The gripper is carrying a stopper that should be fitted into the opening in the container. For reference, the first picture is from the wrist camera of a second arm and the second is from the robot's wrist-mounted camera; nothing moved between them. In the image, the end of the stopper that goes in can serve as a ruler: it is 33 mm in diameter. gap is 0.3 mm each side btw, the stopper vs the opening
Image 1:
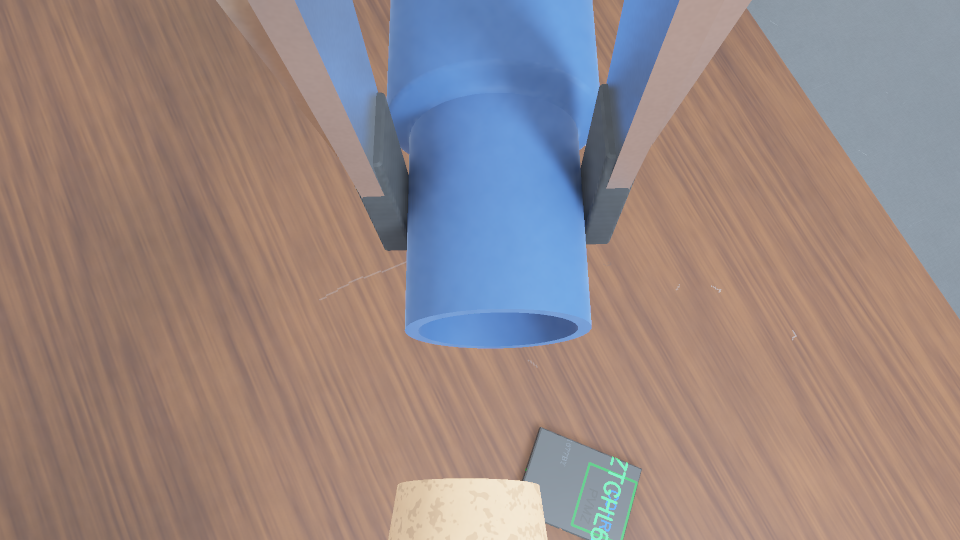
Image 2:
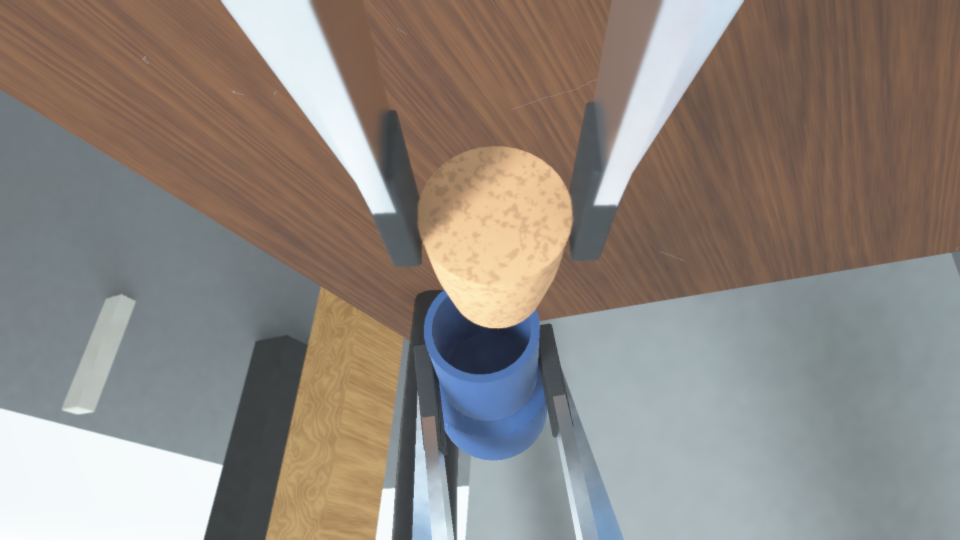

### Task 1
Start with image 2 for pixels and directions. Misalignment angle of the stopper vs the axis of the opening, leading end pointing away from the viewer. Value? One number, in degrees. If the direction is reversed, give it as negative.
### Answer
7
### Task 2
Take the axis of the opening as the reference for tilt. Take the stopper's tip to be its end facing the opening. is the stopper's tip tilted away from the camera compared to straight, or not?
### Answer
yes
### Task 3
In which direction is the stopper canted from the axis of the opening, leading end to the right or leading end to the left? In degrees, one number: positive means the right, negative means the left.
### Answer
-1
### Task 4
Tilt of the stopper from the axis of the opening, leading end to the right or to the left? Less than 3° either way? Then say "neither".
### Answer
neither
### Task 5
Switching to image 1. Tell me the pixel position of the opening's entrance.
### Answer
[497, 331]
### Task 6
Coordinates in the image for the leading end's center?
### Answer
[468, 485]
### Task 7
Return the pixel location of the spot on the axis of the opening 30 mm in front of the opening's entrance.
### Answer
[501, 481]
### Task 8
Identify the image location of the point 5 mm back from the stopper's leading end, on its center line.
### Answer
[468, 513]
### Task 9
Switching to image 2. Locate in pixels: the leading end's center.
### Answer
[496, 282]
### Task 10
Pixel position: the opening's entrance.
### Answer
[481, 326]
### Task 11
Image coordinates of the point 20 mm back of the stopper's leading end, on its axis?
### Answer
[495, 255]
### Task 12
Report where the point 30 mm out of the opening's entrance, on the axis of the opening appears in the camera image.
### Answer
[475, 285]
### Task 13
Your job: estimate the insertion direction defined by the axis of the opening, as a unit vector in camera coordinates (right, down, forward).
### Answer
[0.06, 0.49, 0.87]
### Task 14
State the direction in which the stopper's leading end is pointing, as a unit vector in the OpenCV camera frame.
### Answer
[0.04, 0.38, 0.92]
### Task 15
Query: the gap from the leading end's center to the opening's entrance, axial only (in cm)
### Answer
3.07
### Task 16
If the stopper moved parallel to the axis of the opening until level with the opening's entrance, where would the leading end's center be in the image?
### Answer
[500, 325]
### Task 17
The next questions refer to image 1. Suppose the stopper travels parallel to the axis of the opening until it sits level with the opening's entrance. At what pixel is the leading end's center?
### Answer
[467, 331]
